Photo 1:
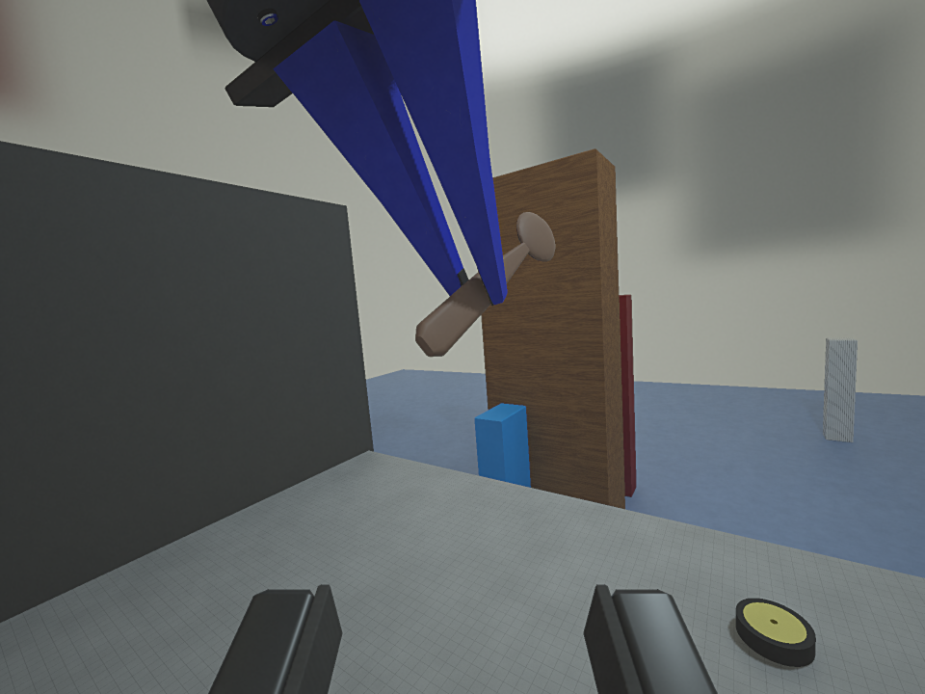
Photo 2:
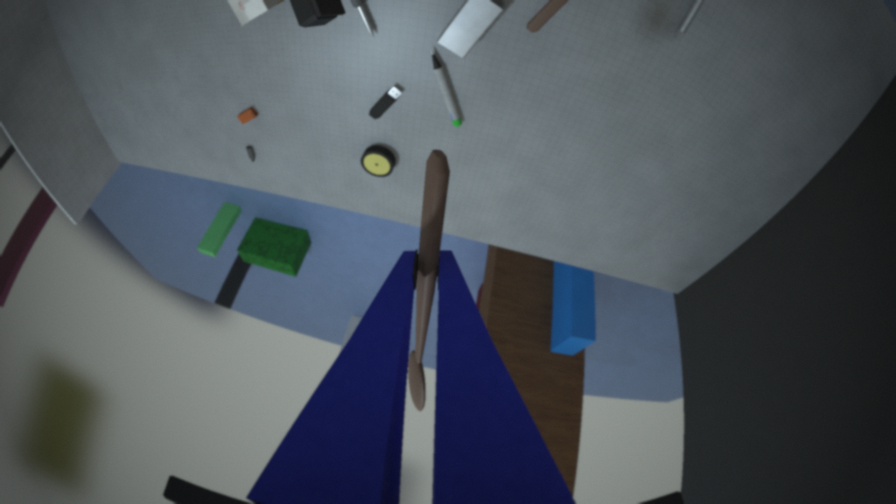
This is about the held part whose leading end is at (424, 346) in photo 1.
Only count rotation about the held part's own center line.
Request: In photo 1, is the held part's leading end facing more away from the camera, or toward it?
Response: toward

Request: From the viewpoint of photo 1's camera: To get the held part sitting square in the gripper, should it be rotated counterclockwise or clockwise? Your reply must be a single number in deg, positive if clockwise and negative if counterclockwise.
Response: +17

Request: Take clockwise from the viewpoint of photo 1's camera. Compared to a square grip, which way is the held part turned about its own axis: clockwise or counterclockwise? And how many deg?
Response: counterclockwise, 17°

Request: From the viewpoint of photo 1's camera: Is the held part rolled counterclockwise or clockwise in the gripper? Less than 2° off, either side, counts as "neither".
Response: counterclockwise

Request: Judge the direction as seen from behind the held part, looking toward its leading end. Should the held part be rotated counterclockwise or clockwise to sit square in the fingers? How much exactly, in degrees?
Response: counterclockwise, 17°
